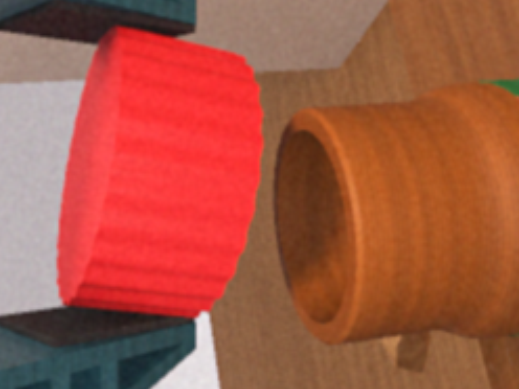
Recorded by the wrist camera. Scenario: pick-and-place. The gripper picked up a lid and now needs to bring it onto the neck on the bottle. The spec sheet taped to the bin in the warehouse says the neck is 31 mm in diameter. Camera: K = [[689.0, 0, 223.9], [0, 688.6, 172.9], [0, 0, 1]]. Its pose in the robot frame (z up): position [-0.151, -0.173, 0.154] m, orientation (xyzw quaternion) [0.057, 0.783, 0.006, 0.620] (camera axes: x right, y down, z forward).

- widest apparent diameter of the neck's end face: 229 px
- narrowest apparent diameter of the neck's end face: 79 px
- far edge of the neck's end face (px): (274, 225)
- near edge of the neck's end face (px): (354, 226)
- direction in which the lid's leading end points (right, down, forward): [0.93, 0.16, 0.34]
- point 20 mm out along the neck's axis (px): (157, 241)
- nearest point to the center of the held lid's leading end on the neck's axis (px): (227, 234)
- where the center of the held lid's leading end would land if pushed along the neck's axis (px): (279, 177)
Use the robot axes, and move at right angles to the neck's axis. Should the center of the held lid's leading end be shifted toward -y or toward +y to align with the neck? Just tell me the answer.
+y
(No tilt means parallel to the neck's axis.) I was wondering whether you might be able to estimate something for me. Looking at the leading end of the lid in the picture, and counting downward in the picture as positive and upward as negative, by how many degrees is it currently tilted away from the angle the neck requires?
+13°
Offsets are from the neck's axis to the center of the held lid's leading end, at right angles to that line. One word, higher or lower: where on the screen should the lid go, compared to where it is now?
lower
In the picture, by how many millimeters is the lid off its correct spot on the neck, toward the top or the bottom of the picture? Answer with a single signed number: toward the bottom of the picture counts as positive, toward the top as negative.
-7 mm
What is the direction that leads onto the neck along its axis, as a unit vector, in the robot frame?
[0.00, 0.00, -1.00]
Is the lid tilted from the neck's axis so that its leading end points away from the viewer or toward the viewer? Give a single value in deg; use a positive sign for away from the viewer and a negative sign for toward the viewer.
8
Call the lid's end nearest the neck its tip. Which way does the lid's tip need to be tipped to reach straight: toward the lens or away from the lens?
Toward the lens, by 8°.
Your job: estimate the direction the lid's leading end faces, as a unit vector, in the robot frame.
[0.14, 0.23, -0.96]
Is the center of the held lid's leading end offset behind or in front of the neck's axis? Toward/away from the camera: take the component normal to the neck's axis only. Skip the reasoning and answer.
behind
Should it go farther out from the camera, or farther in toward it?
Farther in toward the camera, 10 mm.
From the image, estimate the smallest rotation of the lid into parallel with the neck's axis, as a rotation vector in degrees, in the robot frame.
[-13, 8, 0]
